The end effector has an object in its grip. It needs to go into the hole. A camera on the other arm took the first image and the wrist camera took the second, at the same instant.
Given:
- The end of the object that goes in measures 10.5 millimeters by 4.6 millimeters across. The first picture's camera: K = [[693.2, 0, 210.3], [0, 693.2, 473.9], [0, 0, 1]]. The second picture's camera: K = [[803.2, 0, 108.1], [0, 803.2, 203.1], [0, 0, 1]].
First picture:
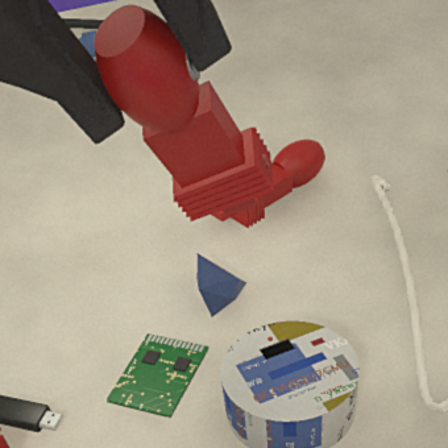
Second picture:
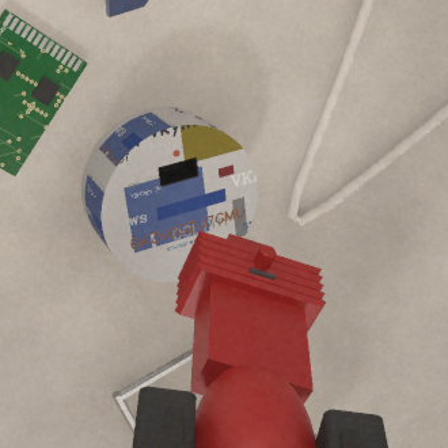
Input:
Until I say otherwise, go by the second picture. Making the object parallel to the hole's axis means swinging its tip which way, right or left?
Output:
Left
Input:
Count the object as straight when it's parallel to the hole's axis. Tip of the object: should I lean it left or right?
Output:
Left.
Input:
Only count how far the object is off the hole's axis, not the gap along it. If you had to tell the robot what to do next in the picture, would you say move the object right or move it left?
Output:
I'd say move it right.
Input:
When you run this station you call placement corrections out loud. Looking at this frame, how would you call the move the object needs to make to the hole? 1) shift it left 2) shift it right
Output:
2
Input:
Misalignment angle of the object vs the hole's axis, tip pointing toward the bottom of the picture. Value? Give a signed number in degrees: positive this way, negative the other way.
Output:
-13
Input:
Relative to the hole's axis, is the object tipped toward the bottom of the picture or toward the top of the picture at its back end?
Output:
Down
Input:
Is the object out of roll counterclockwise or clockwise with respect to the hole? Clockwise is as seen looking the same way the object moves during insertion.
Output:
Clockwise
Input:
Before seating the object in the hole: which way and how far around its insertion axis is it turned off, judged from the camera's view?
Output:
clockwise 25°
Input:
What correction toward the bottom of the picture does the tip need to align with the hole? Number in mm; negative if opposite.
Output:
3.4
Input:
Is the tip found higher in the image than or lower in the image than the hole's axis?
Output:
Higher
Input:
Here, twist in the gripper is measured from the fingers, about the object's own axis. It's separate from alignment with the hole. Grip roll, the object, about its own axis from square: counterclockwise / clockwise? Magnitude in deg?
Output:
Clockwise, 14°
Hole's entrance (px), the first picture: [277, 349]
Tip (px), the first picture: [241, 204]
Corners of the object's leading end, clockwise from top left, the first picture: [226, 203], [256, 192], [257, 205], [227, 216]
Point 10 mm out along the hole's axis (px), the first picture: [276, 328]
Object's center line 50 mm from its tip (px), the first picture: [158, 86]
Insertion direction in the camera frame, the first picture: [0.11, 0.58, 0.81]
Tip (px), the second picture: [247, 247]
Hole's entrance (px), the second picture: [178, 172]
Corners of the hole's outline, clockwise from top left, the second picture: [159, 168], [195, 158], [198, 175], [161, 186]
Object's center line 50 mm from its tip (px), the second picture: [251, 429]
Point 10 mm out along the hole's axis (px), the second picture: [192, 183]
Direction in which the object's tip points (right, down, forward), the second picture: [0.13, -0.57, 0.81]
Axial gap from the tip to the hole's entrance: 59.9 mm
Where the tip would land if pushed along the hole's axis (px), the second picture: [152, 163]
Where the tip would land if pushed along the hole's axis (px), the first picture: [253, 347]
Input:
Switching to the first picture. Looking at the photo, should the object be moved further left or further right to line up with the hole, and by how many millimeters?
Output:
Further right, 8.8 mm
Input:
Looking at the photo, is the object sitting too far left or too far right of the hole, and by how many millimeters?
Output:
Too far left, 8.8 mm
